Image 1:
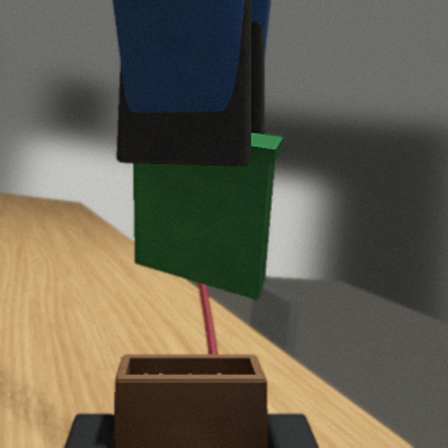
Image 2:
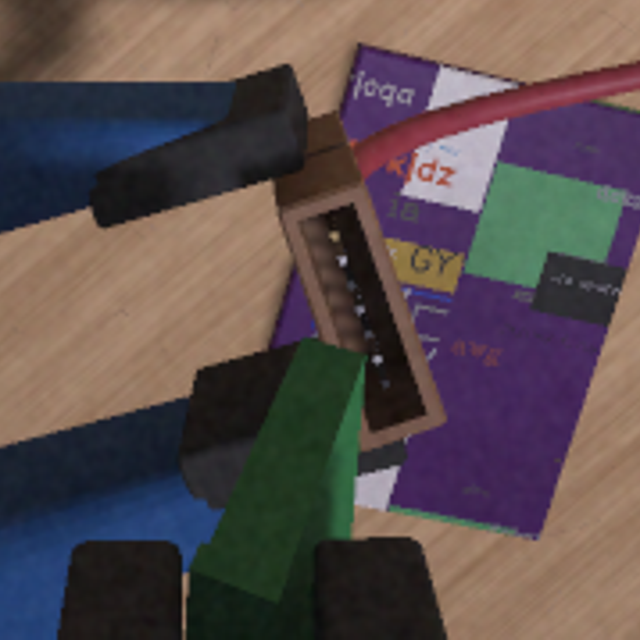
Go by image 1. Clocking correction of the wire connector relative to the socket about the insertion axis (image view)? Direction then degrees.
CCW 24 deg

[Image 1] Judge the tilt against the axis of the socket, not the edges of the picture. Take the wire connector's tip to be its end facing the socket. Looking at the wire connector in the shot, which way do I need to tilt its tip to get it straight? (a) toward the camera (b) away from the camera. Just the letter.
a

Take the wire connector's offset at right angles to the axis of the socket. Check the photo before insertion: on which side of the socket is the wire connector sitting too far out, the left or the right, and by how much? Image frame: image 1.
The right, 1 mm

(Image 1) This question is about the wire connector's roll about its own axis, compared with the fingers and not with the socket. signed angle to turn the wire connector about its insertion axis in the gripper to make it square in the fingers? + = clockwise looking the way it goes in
-4°

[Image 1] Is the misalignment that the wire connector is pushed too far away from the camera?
No

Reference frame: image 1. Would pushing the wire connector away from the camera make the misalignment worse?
No

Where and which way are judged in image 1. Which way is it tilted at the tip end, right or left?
left
